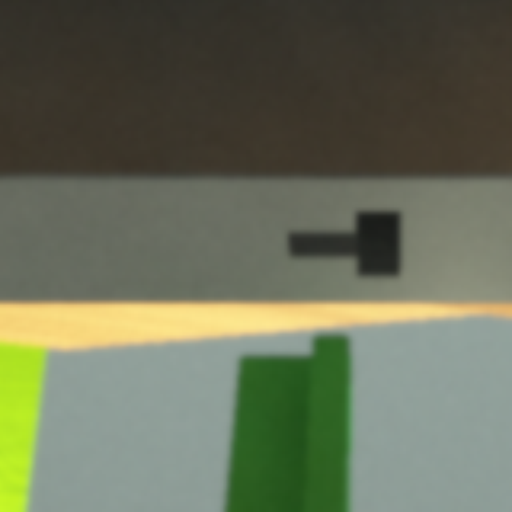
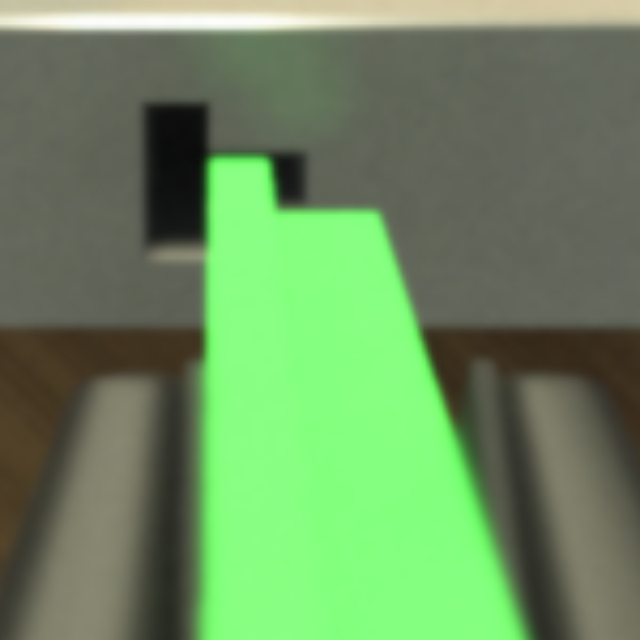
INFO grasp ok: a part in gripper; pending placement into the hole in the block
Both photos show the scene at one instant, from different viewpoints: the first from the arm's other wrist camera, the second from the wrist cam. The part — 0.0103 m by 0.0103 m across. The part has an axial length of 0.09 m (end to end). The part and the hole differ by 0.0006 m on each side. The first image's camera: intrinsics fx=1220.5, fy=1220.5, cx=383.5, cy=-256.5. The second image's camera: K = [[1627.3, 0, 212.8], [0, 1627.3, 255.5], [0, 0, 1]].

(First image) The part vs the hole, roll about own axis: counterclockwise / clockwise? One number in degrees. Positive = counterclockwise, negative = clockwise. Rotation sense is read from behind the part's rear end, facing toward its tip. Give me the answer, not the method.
0

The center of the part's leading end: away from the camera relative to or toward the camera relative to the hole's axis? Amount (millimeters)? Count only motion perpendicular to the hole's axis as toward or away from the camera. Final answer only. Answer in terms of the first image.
0.0 mm

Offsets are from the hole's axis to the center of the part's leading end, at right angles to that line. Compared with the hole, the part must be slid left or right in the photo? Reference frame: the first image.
Right

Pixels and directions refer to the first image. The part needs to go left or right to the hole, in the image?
Right
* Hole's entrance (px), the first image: [344, 244]
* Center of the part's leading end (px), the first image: [296, 361]
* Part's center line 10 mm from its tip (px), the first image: [289, 475]
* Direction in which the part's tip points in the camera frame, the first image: [0.00, -0.58, 0.82]
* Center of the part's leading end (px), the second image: [292, 237]
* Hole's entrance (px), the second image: [224, 182]
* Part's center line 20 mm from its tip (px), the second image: [311, 354]
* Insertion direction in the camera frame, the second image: [0.00, -0.31, 0.95]
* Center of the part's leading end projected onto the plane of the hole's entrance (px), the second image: [284, 185]
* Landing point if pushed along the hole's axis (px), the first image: [303, 242]

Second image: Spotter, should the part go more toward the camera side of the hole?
Yes

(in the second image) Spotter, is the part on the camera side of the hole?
No
